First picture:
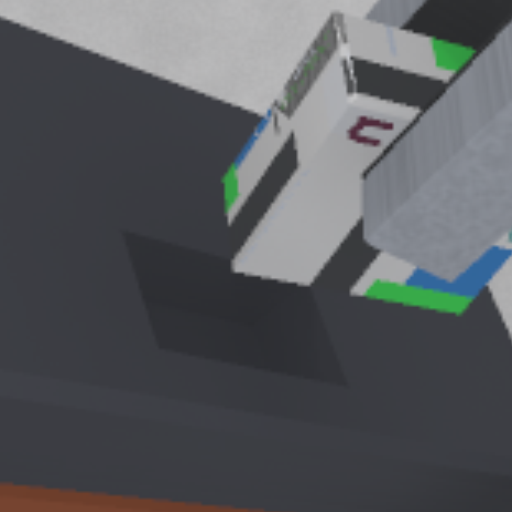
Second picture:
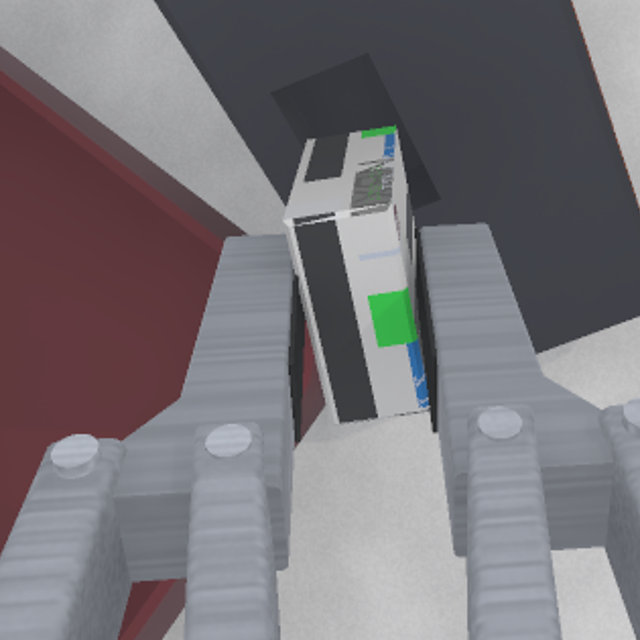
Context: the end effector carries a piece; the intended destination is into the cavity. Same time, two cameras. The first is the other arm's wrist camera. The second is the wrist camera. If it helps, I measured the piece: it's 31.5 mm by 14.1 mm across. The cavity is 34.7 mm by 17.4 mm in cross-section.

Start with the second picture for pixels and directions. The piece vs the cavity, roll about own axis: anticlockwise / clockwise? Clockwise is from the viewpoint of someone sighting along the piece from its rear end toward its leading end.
clockwise
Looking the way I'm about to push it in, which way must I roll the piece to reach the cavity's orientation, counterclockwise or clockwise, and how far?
Counterclockwise, 12.5°.
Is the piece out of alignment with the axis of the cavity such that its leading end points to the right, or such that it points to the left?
right
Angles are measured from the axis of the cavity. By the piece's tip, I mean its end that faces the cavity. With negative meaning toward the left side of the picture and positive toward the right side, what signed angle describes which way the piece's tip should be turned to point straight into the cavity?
-6.0°
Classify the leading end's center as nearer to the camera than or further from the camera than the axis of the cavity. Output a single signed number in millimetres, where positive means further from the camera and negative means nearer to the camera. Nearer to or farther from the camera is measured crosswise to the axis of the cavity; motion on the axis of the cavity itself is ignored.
3
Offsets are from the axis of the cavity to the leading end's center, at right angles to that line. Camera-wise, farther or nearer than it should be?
Farther
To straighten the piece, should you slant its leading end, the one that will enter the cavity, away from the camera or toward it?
toward
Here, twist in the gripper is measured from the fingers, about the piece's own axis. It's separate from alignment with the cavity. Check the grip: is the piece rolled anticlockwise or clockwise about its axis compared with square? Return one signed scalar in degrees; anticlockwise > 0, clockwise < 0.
8.4
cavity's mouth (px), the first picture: (239, 311)
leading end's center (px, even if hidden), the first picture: (340, 250)
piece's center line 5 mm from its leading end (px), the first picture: (358, 227)
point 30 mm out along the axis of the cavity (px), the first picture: (404, 175)
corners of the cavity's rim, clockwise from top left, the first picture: (121, 229), (307, 280), (348, 387), (158, 348)
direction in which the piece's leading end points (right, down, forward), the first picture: [-0.48, 0.62, 0.62]
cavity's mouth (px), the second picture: (360, 148)
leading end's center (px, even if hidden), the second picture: (370, 222)
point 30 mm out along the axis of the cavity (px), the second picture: (379, 270)
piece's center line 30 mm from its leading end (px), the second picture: (360, 314)
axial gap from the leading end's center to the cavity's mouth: 16 mm
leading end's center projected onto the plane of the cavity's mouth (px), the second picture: (360, 161)
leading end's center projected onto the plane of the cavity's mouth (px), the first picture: (255, 321)
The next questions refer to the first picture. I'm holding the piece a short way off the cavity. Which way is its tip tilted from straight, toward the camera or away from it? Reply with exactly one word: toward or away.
away
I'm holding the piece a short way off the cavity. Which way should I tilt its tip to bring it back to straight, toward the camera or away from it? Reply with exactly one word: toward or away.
toward
